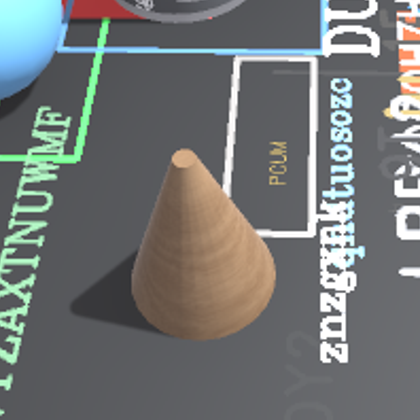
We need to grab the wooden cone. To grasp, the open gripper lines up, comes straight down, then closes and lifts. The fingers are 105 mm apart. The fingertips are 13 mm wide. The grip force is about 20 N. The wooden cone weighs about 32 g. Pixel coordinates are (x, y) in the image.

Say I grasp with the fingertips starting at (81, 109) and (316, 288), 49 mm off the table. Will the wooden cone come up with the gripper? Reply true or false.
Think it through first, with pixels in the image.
Way in: clear.
The fingers overlap it by 17 mm from their tips.
Width at the pads: 18 mm
Once gripped, the pads press on it about 20° from head-on.
Weight: about 32 g
Center of mass: (198, 246), 1 mm horizontally from the middle of where it's gripped
The pads can hold that.
Answer: true
